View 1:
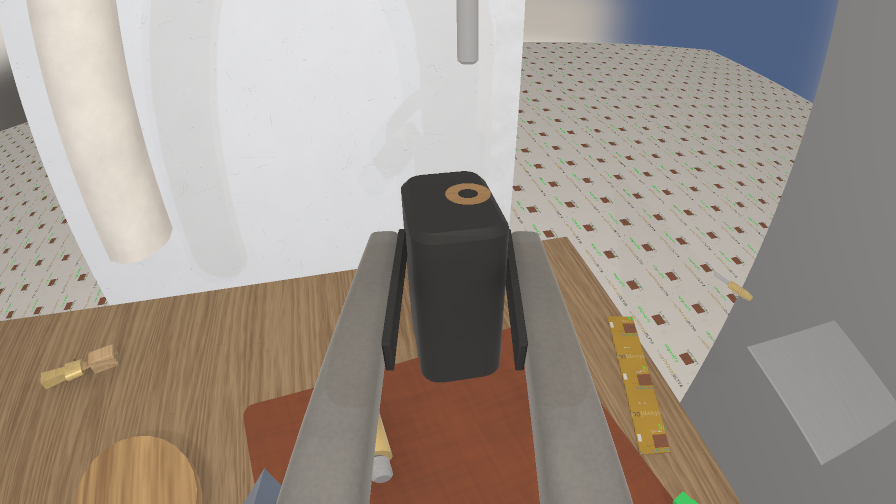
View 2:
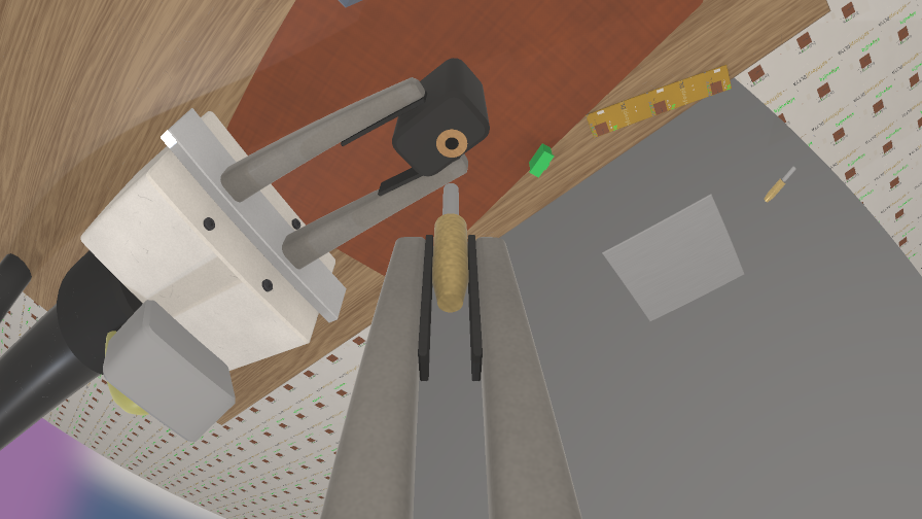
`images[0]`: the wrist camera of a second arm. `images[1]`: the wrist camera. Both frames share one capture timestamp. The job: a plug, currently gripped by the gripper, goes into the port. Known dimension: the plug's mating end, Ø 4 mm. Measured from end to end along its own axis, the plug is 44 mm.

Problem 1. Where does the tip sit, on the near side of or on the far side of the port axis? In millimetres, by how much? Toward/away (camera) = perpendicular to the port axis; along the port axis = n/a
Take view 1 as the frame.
near side, 0.1 mm
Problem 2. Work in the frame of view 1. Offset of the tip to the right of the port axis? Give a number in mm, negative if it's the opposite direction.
0.0
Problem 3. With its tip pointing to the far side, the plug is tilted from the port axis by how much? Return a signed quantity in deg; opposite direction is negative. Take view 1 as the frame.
0
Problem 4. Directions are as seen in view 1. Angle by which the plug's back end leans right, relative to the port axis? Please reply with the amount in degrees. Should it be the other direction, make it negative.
0
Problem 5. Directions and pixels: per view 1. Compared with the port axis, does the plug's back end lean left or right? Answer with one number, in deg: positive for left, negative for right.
0
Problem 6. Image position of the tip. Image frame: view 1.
[467, 63]
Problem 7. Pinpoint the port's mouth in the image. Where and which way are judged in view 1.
[467, 193]
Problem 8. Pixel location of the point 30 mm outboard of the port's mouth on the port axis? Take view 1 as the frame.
[467, 54]
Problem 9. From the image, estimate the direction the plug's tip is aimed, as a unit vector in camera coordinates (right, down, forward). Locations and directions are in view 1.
[0.01, 0.83, 0.56]
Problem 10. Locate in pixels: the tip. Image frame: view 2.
[451, 188]
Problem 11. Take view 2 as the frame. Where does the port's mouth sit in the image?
[451, 143]
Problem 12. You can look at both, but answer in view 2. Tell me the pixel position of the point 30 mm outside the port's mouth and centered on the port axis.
[451, 191]
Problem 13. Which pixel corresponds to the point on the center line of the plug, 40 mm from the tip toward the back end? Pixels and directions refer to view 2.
[450, 289]
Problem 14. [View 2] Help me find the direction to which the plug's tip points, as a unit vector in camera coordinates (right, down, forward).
[-0.02, -0.61, 0.79]
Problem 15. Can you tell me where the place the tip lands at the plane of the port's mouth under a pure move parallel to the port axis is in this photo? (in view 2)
[451, 143]
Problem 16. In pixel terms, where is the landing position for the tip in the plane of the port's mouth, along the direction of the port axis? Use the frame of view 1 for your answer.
[467, 193]
